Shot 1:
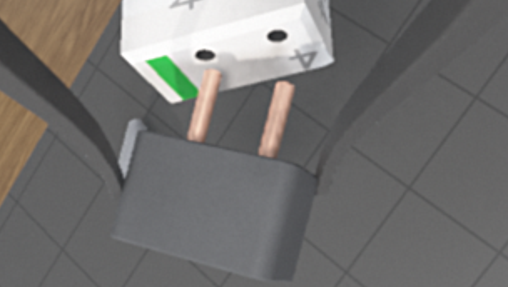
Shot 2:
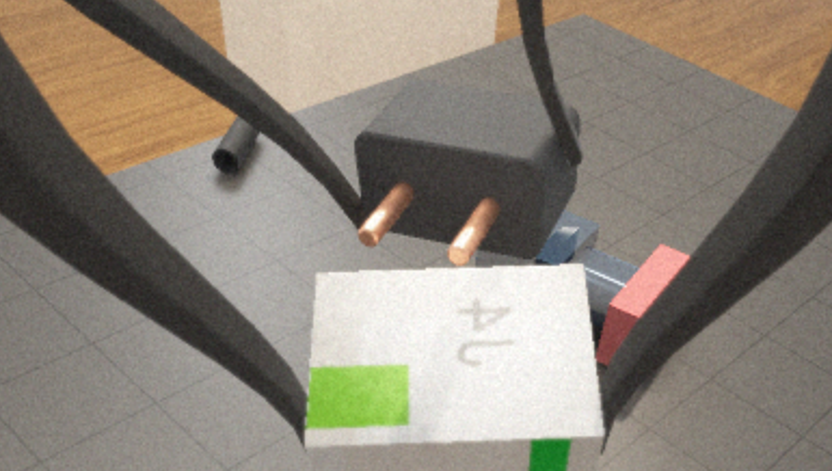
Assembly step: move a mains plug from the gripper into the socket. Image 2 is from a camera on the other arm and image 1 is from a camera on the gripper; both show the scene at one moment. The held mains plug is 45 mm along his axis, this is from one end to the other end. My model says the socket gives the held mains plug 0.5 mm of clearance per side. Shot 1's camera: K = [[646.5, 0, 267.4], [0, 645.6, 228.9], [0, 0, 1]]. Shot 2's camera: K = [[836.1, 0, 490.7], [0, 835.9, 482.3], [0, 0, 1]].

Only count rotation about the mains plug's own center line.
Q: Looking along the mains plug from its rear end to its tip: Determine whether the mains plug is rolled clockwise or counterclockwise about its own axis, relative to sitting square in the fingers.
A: Counterclockwise

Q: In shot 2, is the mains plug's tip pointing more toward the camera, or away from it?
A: Toward
